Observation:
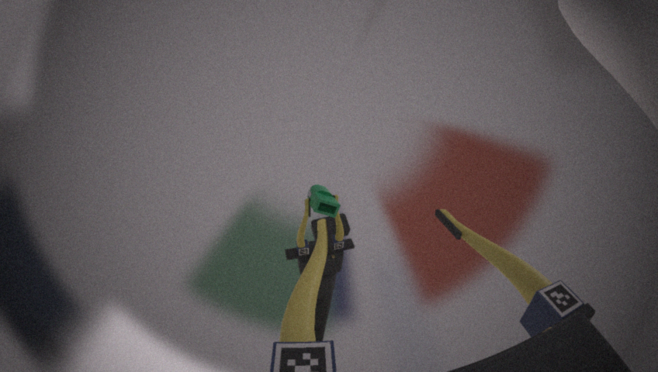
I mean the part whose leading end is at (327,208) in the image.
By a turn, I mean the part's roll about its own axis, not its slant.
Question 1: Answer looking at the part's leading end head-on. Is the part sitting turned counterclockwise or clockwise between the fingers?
clockwise
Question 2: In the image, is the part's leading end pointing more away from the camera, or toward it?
toward
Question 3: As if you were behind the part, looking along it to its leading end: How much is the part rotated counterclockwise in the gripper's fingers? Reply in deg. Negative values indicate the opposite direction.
+25
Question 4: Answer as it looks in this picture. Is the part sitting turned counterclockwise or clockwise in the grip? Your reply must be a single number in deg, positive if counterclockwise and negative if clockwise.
-25
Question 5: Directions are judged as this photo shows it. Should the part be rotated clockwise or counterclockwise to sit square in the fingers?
counterclockwise
